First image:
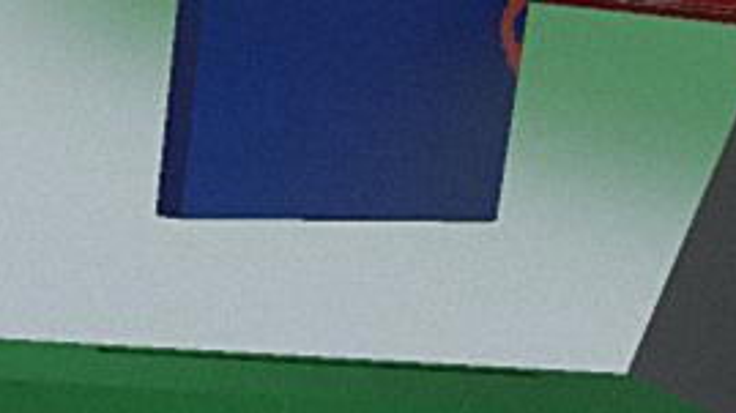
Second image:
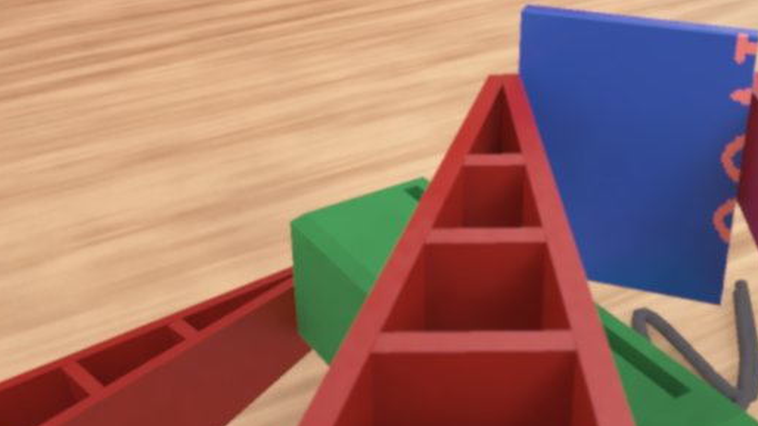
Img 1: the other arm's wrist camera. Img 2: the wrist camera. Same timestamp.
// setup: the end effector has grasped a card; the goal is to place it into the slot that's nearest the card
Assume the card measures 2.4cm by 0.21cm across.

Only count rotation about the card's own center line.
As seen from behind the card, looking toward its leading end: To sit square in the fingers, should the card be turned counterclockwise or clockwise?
counterclockwise
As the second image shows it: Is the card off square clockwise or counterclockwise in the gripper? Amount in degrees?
clockwise, 21.0 deg
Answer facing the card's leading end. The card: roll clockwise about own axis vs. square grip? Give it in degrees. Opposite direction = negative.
-21.0
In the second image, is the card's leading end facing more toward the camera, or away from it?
away
